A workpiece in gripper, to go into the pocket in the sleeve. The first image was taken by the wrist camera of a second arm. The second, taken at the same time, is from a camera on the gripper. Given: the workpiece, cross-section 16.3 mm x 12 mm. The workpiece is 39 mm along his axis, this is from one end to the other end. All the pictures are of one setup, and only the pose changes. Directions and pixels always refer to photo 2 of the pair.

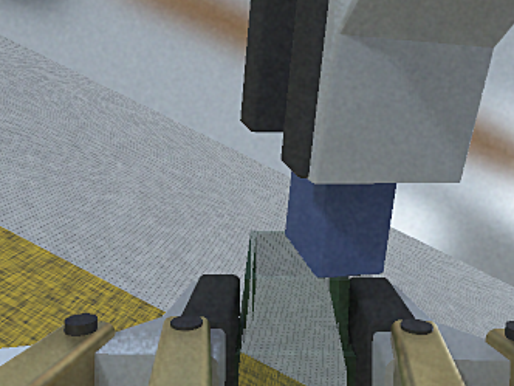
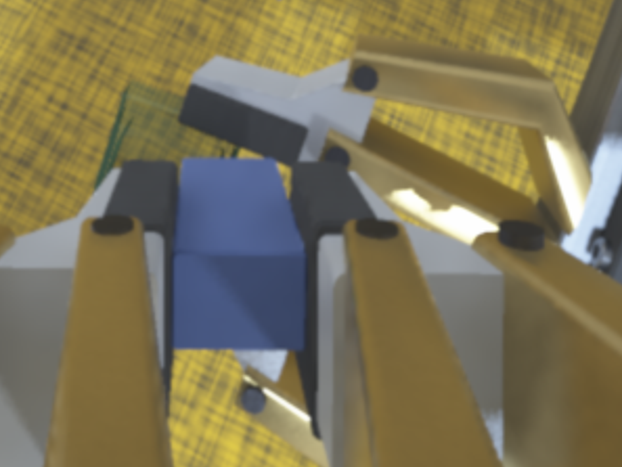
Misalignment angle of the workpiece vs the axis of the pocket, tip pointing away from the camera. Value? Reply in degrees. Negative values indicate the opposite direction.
4
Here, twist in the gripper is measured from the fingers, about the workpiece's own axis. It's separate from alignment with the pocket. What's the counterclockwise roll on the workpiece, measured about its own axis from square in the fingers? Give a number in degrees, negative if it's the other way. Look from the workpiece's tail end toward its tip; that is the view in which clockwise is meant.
0
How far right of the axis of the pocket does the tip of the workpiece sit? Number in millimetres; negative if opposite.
12.2
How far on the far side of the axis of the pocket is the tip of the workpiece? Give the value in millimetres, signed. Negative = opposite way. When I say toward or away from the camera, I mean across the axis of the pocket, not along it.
-4.4
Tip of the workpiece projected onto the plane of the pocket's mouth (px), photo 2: (229, 180)

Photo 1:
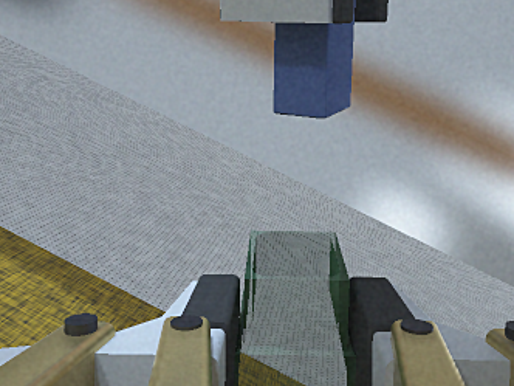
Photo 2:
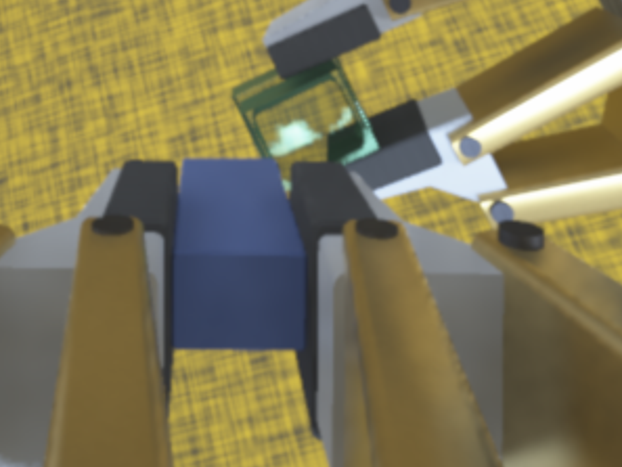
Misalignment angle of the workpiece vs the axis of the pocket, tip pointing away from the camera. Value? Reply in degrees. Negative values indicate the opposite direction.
1
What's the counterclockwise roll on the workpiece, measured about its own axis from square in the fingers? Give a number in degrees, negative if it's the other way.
0
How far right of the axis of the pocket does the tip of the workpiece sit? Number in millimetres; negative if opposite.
-17.1
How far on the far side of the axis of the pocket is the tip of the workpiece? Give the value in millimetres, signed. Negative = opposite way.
0.5
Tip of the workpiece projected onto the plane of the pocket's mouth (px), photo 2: (229, 148)

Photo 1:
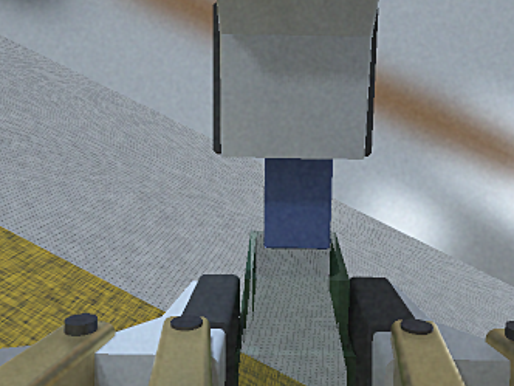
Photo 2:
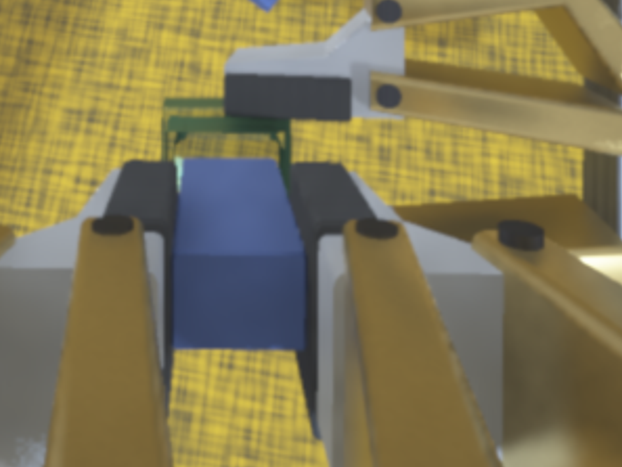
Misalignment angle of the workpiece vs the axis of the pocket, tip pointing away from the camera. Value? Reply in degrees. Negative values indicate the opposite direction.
0
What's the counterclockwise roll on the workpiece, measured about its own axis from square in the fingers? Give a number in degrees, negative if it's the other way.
0
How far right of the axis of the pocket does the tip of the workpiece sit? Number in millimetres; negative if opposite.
0.0
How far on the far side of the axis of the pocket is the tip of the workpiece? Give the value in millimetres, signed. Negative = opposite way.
0.0
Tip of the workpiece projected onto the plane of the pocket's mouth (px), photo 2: (228, 184)

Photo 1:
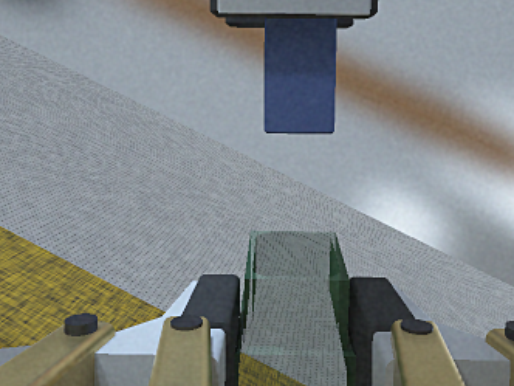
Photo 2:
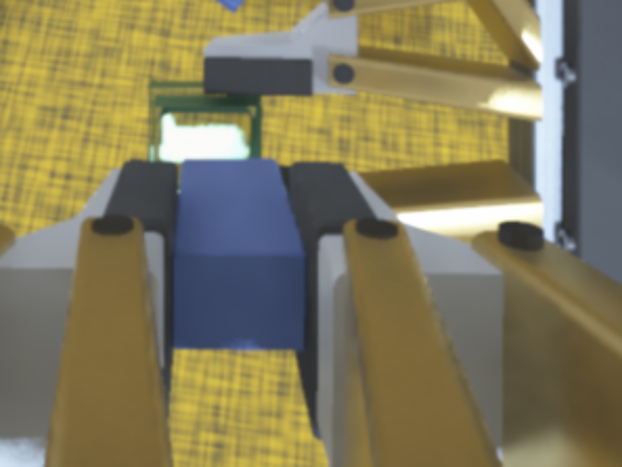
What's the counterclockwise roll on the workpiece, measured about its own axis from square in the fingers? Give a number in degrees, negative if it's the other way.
0
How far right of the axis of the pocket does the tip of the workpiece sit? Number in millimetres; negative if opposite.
2.2
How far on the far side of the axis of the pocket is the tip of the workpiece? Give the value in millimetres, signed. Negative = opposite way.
0.7
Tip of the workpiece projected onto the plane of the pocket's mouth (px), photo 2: (219, 151)

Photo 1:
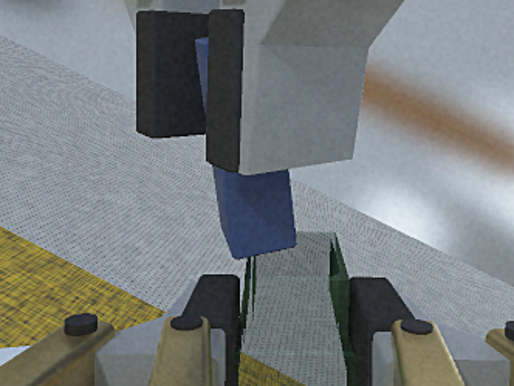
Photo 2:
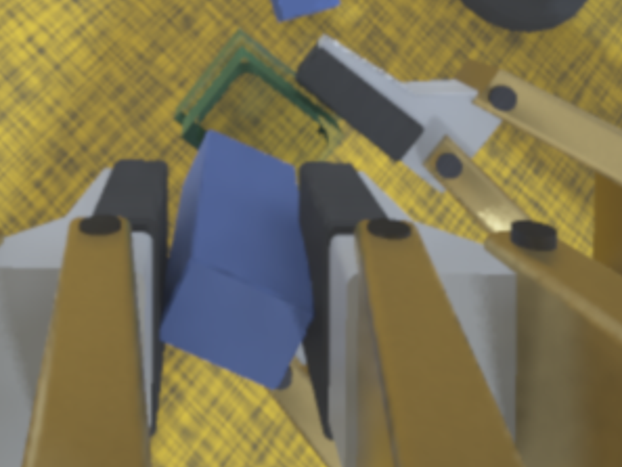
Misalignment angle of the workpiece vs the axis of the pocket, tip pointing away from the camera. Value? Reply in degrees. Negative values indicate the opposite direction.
-7
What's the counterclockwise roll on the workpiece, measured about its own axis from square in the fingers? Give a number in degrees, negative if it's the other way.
-23
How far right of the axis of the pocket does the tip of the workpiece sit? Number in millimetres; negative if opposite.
-5.2
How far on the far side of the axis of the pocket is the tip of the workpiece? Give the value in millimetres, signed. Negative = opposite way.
5.3
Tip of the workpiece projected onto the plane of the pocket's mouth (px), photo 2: (238, 170)
